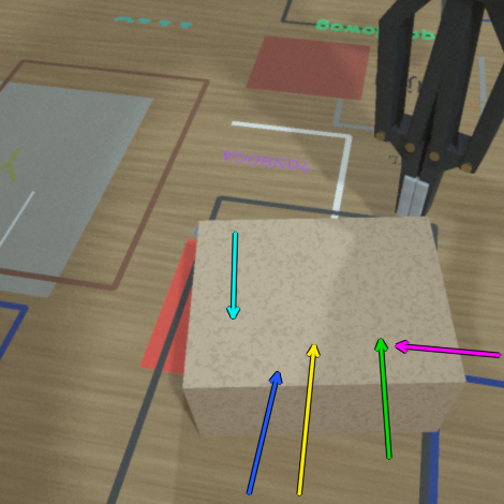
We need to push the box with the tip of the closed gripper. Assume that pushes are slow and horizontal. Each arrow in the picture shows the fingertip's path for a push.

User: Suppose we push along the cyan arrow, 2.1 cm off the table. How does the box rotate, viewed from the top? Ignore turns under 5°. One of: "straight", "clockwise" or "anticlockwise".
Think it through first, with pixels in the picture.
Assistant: The push goes from (235, 233) to (233, 316).
In the picture, it goes mostly down.
The center of mass is at (316, 324). Projected to the push's height, it's at (316, 329).
The push's line passes left of the center of mass.
Pushing down, left of the center of mass, turns it counterclockwise.
Answer: anticlockwise
